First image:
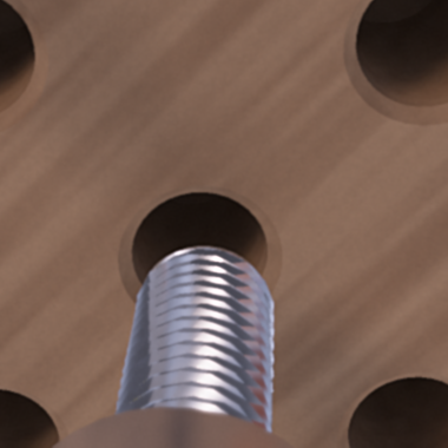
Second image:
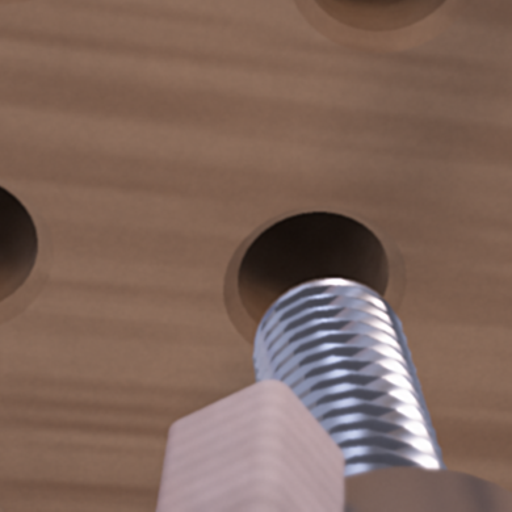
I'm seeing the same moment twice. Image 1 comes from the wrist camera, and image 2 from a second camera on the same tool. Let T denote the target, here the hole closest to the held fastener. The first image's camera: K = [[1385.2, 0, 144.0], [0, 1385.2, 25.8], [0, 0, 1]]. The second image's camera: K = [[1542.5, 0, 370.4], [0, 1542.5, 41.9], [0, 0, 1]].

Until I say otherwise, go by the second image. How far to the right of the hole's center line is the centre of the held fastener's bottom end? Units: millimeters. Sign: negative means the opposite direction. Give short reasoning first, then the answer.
Leading end at (327,342), hole at (315,286)
Gap along the axis ≈ 10.4 mm
Pushed straight in, it lands at (316,287)
Its miss has a component of 0.2 px right
Scale that way ≈ 9.08 px/mm
Offset = 0.2 / 9.08 = 0.0 mm
Answer: 0.0
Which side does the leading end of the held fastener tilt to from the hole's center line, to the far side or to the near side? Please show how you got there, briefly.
If it were straight, the held fastener would be seen about 36° from end-on
It's seen about 30° from end-on
Its back end leans 36 - 30 = 6° to the near side, so its leading end points to the far side
Answer: Far side
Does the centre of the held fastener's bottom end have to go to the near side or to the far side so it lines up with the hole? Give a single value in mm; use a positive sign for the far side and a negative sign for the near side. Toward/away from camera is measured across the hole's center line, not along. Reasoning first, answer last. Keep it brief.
The second image: leading end at (327,342), hole at (315,286)
The first image: leading end at (205,304), hole at (200,259)
Let g be the gap along the axis, d the offset away from the second image's camera, and s the offset to the right in the second image
s ≈ 0.0 mm
In the second image it looks 6.0 mm out along the axis: 0.56 g + 0.83 d = 6.0
In the first image it looks 0.2 mm across the axis (right is positive): 0.89 d + 0.46 s = 0.2
Solving: g = 10.4 mm, d = 0.2 mm
Answer: -0.2
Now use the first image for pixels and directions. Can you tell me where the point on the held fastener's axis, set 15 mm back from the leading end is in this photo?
(198,372)
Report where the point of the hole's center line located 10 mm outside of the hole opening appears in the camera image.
(203,302)
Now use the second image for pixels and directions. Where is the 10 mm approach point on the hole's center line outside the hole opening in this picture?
(326,338)
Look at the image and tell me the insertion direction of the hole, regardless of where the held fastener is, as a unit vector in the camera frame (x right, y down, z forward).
[-0.14, -0.41, 0.90]
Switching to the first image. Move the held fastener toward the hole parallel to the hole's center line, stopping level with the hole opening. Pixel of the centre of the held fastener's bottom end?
(201,260)
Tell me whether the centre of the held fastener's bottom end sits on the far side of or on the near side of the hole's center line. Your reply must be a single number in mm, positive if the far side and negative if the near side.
0.1
